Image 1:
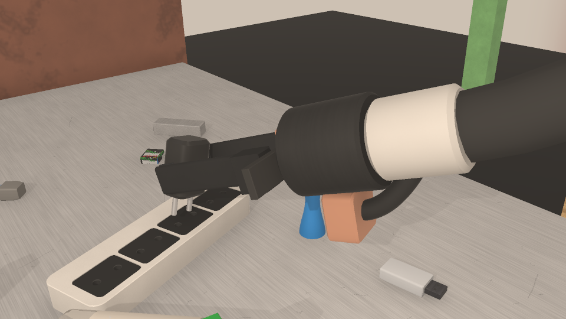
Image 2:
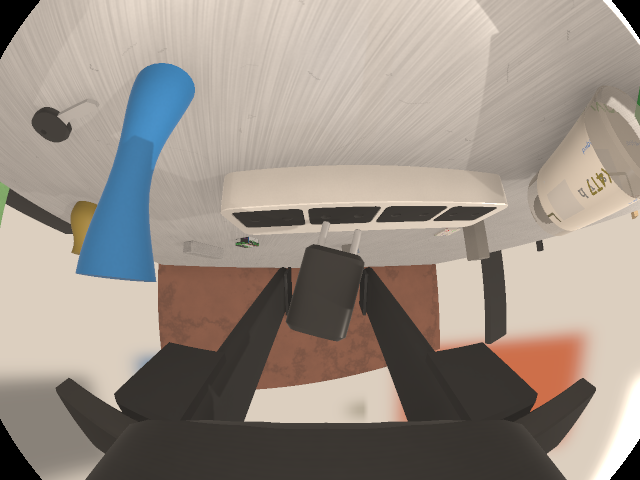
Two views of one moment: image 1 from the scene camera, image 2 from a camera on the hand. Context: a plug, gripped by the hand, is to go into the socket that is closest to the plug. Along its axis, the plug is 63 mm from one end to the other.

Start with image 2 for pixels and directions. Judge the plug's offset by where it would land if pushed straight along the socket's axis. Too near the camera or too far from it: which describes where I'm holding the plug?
Too far from it.
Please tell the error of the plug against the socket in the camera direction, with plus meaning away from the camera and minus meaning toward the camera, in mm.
+3.8 mm
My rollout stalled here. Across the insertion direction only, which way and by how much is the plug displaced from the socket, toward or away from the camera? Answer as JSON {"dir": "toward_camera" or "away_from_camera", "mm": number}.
{"dir": "away_from_camera", "mm": 3.8}
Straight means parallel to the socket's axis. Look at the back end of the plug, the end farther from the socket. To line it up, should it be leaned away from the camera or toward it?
Away
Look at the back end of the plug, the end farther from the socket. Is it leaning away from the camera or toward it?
Toward it
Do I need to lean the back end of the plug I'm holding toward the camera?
No.
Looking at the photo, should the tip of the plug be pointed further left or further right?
It should be pointed further left.
